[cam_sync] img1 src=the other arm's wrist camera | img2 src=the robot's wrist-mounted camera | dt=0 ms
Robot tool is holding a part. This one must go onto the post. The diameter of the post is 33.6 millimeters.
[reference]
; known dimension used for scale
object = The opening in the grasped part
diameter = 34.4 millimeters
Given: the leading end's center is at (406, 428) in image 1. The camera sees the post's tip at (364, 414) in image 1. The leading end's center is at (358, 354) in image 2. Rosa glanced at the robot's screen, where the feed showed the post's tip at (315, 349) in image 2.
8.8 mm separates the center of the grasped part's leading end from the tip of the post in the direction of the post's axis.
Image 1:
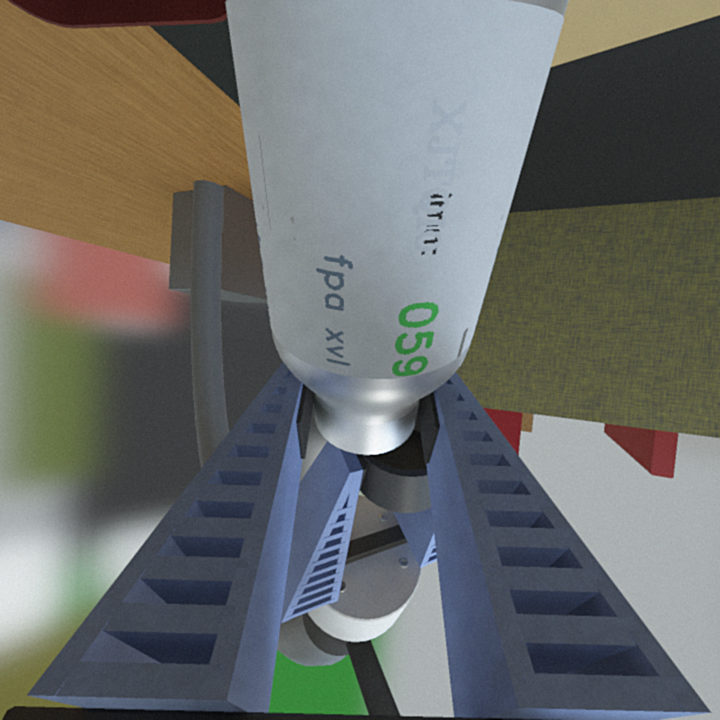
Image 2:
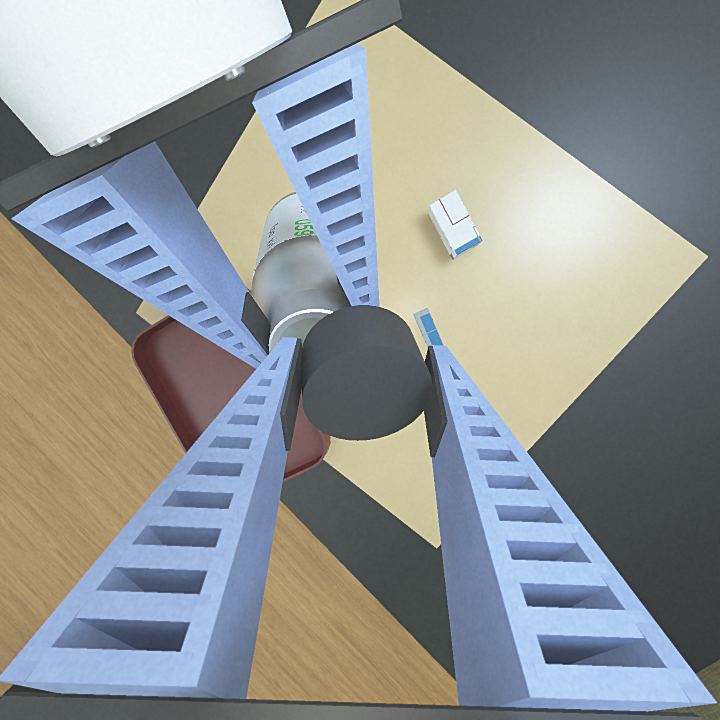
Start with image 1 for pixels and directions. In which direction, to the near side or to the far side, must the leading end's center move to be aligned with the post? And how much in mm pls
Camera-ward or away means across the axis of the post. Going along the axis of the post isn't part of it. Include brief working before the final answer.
Image 1: leading end at (406, 428), post at (364, 414)
Image 2: leading end at (358, 354), post at (315, 349)
Let g be the gap along the axis, d the offset away from image 1's camera, and s the offset to the right in image 1
s ≈ 14.7 mm
In image 1 it looks 4.1 mm out along the axis: 0.68 g - 0.73 d + 0.07 s = 4.1
In image 2 it looks 2.3 mm out along the axis: 0.63 g + 0.67 d - 0.39 s = 2.3
Solving: g = 8.7 mm, d = 3.9 mm
=> near side, 3.9 mm
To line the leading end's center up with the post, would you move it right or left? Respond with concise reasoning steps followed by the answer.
Leading end at (406, 428), post at (364, 414)
Gap along the axis ≈ 8.8 mm
Pushed straight on, it lands at (409, 411)
Its miss has a component of 43.7 px right
Scale that way ≈ 2.98 px/mm
Offset = 43.7 / 2.98 = 14.7 mm
=> left
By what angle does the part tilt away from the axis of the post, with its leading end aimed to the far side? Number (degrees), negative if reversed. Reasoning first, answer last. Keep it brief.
Leading end at (406, 428)
20 mm back along its center line: (401, 463)
If it were straight, that would be at (400, 462)
The difference has a component of 0.8 px to the near side
At about 2.16 px/mm, that's 0.8 / 2.16 = 0.4 mm
Its rear end leans asin(0.4 / 20) = 1° that way, so its leading end points to the far side
=> +1
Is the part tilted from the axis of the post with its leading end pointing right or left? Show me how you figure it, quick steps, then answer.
Leading end at (406, 428)
20 mm back along its center line: (401, 463)
If it were straight, that would be at (400, 462)
The difference has a component of 1.6 px right
At about 2.59 px/mm, that's 1.6 / 2.59 = 0.6 mm
Its rear end leans asin(0.6 / 20) = 2° that way, so its leading end points left
=> left
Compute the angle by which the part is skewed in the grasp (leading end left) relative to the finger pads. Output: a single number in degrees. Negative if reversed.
+9
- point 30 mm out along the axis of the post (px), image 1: (361, 466)
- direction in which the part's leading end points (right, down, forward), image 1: [0.01, -0.79, -0.61]
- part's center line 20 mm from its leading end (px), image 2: (367, 395)
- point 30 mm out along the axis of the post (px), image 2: (318, 411)
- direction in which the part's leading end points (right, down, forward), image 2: [-0.14, -0.63, 0.77]
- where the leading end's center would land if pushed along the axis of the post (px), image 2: (356, 338)
